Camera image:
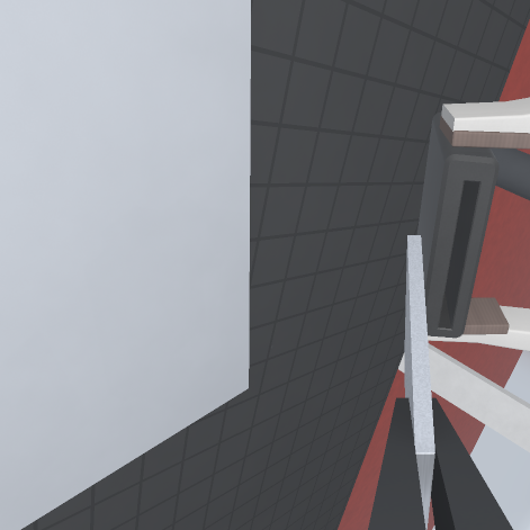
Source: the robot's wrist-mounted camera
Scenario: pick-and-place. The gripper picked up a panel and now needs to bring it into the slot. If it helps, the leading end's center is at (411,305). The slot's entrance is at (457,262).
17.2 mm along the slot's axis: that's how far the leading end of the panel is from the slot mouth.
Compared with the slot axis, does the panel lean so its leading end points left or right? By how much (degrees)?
right, 2°
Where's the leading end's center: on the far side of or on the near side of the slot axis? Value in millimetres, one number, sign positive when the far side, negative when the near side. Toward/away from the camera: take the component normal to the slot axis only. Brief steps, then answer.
Leading end at (411,305), slot at (457,262)
Gap along the axis ≈ 17.2 mm
Pushed straight in, it lands at (410,284)
Its miss has a component of 14.5 px to the far side
Scale that way ≈ 2.13 px/mm
Offset = 14.5 / 2.13 = 6.8 mm
Answer: 6.8
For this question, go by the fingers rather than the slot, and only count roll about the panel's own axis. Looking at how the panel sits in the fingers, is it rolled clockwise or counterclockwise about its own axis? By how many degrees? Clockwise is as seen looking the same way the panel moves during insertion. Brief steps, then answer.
Across its leading end, its midline runs from (405,305) to (417,305)
Square in the fingers, that would run from (405,305) to (417,305)
So it's rolled about 0°
Answer: 0°
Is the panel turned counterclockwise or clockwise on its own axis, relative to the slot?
counterclockwise
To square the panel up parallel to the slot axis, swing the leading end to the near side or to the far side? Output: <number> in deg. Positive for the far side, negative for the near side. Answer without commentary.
9
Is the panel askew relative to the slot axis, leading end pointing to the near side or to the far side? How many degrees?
near side, 9°
